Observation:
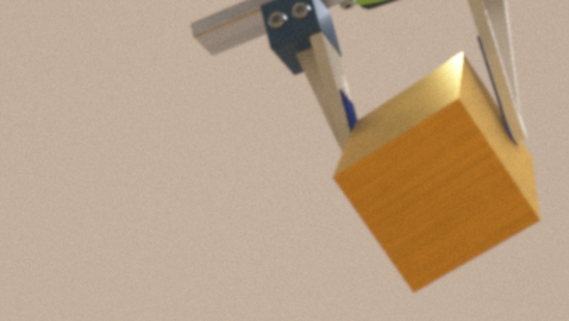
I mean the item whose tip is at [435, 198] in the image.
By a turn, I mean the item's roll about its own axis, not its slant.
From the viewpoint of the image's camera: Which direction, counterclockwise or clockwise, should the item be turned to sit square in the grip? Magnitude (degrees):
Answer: Clockwise, 12 deg

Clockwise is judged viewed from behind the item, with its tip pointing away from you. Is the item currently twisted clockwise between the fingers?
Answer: Yes

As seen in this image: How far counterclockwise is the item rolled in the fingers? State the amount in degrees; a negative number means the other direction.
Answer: +12
